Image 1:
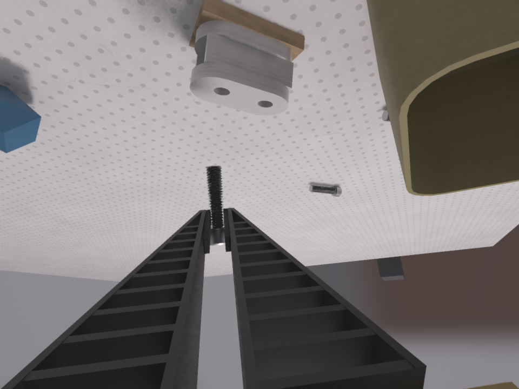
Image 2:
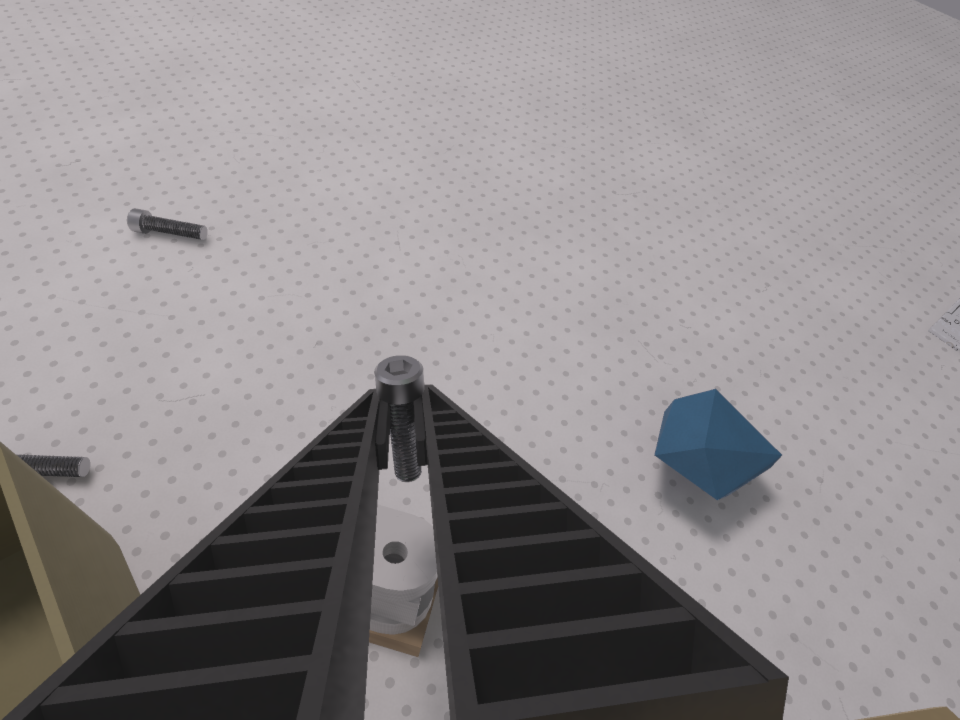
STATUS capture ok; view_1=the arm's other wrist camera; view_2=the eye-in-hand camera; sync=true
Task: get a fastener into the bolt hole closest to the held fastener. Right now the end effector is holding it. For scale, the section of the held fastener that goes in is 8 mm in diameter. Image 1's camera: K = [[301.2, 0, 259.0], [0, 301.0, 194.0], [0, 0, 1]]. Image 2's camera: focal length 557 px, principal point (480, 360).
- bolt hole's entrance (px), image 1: (221, 91)
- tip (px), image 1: (213, 166)
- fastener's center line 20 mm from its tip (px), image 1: (216, 206)
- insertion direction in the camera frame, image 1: [0.08, -0.99, 0.14]
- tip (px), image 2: (408, 473)
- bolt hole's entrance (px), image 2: (395, 552)
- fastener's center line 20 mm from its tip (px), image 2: (403, 421)
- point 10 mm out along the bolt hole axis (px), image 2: (398, 534)
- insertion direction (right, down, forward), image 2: [-0.18, 0.77, 0.61]
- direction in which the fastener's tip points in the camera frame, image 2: [-0.01, 0.82, 0.58]
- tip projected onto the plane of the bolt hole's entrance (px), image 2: (395, 548)
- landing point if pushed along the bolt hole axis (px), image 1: (221, 92)

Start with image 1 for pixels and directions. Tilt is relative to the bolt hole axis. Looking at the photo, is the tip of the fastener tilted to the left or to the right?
To the left.

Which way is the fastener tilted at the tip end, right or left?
Left

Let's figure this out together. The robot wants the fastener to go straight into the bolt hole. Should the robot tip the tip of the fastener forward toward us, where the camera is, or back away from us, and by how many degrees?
Back away from us, 4 degrees.

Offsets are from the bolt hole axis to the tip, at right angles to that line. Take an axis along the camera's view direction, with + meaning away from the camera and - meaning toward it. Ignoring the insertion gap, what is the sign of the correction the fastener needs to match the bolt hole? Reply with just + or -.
-

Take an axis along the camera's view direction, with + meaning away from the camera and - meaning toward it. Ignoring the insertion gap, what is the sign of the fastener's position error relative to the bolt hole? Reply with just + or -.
+

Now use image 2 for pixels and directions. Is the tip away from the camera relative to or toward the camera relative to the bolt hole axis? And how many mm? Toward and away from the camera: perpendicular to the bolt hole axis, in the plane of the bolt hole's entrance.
1.3 mm away

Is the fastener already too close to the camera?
No
